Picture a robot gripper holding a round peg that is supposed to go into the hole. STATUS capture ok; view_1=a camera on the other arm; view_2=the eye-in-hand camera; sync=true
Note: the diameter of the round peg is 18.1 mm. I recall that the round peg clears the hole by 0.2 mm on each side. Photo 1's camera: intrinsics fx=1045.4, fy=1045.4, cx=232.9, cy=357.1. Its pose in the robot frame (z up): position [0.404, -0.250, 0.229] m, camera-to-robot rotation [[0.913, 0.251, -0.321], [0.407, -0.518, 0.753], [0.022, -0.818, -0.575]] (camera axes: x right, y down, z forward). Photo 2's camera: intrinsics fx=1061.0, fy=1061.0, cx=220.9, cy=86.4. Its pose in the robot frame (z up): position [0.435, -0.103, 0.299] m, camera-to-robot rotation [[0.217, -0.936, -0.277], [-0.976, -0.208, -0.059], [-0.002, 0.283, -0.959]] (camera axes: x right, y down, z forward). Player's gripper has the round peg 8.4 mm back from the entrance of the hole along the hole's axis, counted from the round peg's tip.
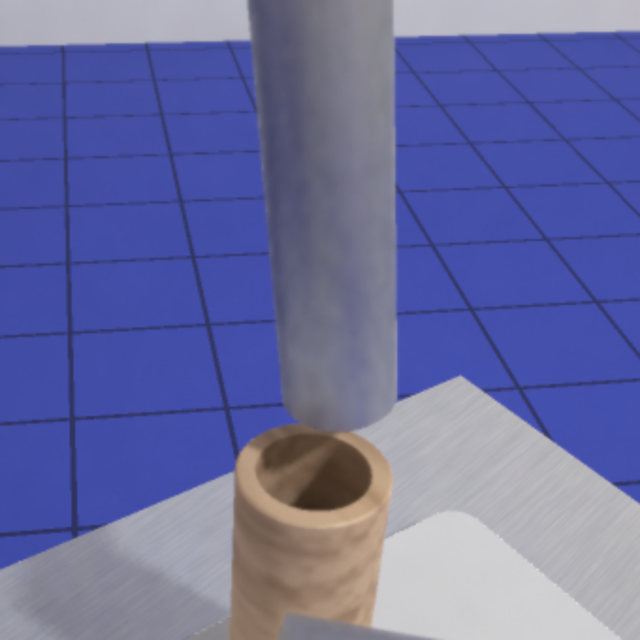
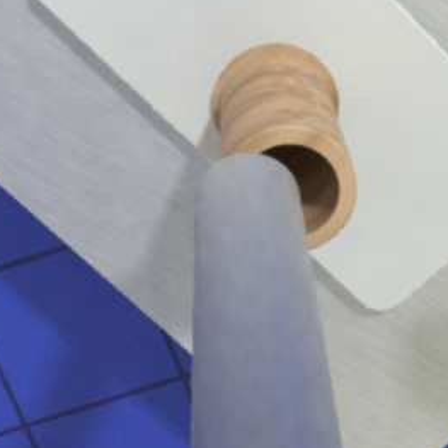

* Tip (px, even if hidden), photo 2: [246, 196]
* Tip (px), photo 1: [339, 401]
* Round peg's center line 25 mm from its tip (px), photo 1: [333, 264]
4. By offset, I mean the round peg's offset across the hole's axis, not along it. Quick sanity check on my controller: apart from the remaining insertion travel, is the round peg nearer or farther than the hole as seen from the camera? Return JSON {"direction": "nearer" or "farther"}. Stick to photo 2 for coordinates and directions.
{"direction": "nearer"}
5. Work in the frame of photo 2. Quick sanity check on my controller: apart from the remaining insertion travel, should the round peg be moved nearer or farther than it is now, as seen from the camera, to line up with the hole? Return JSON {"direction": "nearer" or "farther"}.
{"direction": "farther"}
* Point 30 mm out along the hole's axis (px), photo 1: [327, 309]
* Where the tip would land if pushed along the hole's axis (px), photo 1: [335, 442]
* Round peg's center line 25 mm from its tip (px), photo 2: [253, 277]
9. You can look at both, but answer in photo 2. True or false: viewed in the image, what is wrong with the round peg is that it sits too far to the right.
False
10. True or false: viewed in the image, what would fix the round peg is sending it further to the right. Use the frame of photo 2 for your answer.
True
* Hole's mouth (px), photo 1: [313, 470]
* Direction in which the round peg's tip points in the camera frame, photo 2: [-0.02, -0.39, 0.92]
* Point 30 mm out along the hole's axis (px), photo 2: [300, 265]
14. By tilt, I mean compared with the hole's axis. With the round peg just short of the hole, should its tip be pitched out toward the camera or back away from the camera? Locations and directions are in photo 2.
Back away from the camera
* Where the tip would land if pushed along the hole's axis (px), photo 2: [245, 178]
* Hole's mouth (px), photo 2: [288, 191]
